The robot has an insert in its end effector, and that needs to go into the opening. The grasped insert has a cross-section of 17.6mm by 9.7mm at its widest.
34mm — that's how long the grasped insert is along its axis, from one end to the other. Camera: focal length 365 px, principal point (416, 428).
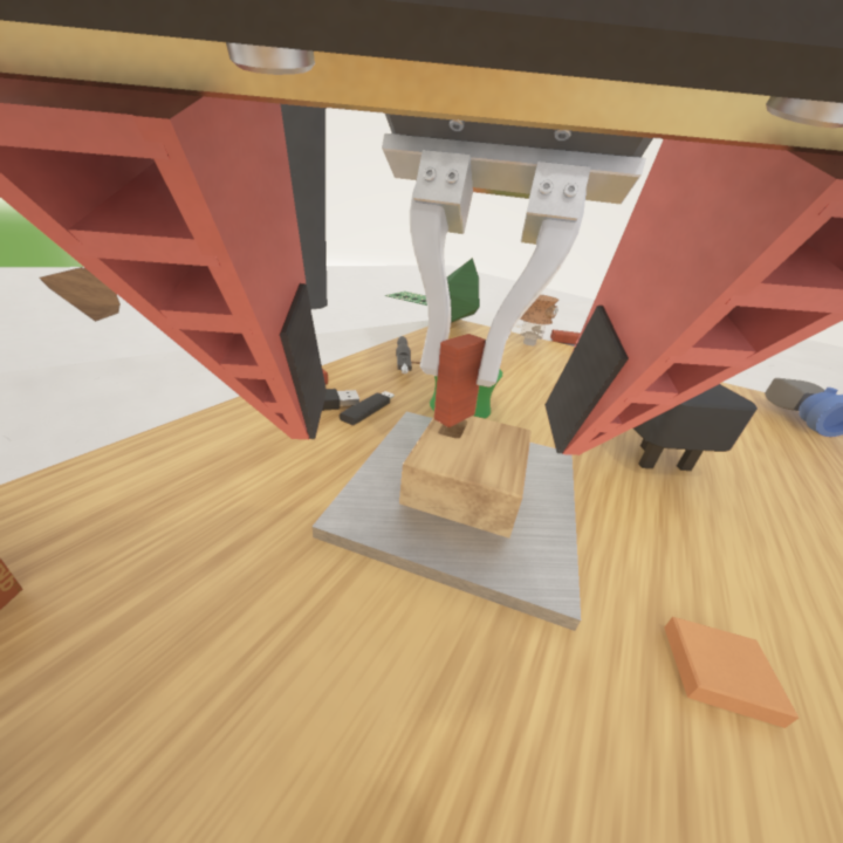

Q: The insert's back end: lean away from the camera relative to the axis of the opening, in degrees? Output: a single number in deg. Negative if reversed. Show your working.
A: Tip at (454, 416)
30 mm back along its center line: (462, 350)
If it were straight, that would be at (465, 349)
The difference has a component of 1.0 px toward the camera
At about 0.81 px/mm, that's 1.0 / 0.81 = 1.2 mm
Its back end leans asin(1.2 / 30) = 2° that way, so its tip points away from the camera
=> -2
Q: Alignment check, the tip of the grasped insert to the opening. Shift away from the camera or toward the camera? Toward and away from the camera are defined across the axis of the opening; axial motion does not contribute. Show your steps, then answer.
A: Tip at (454, 416), opening at (453, 426)
Gap along the axis ≈ 6.5 mm
Pushed straight in, it lands at (452, 429)
Its miss has a component of 3.0 px toward the camera
Scale that way ≈ 1.13 px/mm
Offset = 3.0 / 1.13 = 2.7 mm
=> Away
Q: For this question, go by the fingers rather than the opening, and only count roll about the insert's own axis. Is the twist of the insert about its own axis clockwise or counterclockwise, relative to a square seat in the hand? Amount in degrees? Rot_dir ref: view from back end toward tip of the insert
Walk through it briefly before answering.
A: Across its tip, its midline runs from (446, 412) to (462, 421)
Square in the fingers, that would run from (443, 414) to (465, 418)
So it's rolled about 32° clockwise
=> Clockwise, 32°
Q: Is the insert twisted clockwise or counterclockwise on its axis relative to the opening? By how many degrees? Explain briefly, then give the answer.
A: Across its tip, its midline runs from (446, 412) to (462, 421)
Matched to the opening, that would run from (443, 414) to (465, 419)
So it's rolled about 28° clockwise
=> Clockwise, 28°
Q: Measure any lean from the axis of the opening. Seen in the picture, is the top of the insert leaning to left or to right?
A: left
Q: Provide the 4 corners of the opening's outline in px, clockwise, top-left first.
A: (447, 415), (468, 420), (459, 439), (436, 433)
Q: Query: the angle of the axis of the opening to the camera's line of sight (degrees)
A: 60°
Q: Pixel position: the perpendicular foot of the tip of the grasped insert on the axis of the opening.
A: (455, 414)
